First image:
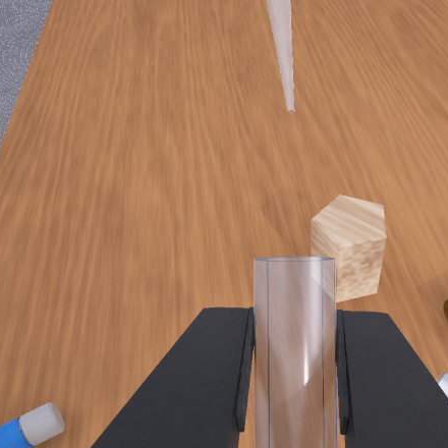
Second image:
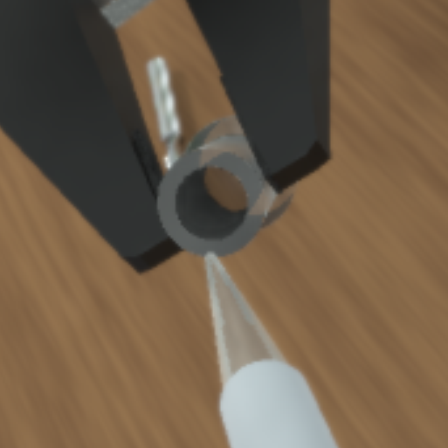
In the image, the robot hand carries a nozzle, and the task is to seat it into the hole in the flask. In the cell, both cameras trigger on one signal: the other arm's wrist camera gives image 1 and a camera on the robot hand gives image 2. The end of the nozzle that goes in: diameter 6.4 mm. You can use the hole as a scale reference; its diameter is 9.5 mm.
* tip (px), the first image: (291, 111)
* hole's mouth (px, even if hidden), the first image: (294, 259)
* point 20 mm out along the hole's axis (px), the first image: (293, 144)
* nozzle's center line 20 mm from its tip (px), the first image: (281, 23)
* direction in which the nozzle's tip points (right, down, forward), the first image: [0.11, 0.96, -0.27]
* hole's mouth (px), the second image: (211, 203)
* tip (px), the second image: (210, 258)
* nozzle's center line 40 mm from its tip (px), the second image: (266, 403)
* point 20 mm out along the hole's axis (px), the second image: (195, 220)
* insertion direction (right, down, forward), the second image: [0.01, -0.24, 0.97]
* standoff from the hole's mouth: 27.3 mm
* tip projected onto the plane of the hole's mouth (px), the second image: (230, 229)
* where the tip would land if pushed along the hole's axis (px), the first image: (292, 260)

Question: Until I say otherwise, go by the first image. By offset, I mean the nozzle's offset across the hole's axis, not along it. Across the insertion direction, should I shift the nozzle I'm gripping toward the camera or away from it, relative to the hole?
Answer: I should shift it toward the camera.

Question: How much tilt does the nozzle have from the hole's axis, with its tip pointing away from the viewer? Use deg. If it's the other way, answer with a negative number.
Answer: -14

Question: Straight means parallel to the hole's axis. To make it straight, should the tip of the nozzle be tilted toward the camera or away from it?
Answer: The tip should be tilted 14° away from the camera.

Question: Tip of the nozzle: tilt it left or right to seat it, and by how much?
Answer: Left by 5°

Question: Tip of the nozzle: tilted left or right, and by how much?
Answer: Right by 5°

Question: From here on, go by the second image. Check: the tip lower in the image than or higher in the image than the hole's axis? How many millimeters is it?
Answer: lower, 3.4 mm

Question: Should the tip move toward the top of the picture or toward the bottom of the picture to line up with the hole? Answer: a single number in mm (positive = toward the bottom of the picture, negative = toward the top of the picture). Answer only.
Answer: -3.4
